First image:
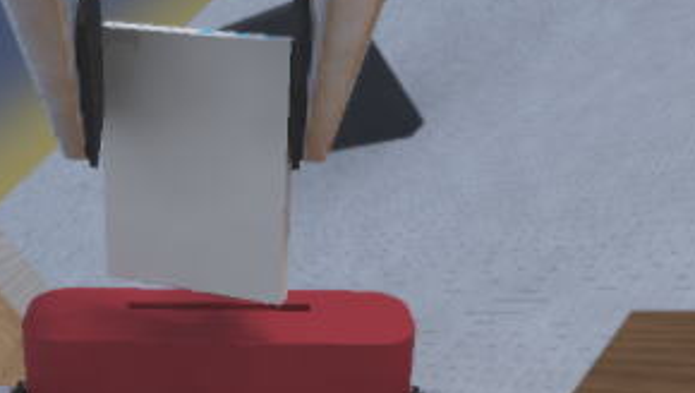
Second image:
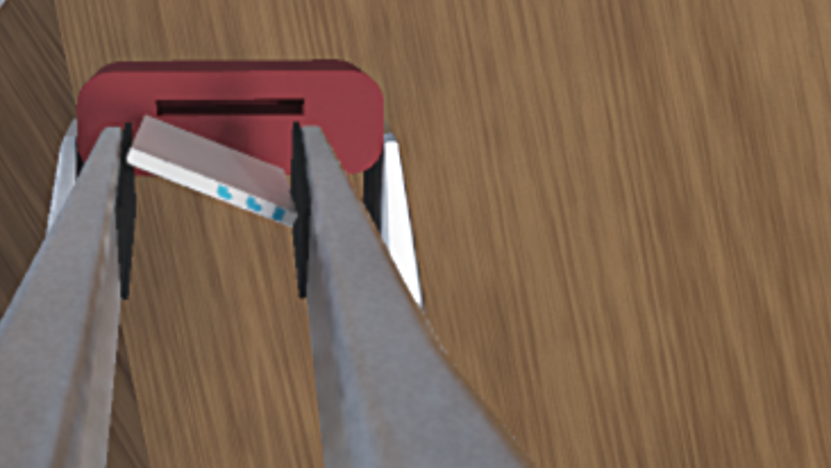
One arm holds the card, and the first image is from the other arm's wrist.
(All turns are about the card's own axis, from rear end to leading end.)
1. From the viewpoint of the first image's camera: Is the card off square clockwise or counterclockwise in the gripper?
Clockwise

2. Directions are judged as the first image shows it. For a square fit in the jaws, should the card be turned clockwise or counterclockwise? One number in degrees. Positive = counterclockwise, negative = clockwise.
22

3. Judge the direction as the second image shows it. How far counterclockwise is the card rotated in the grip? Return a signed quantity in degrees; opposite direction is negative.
-22
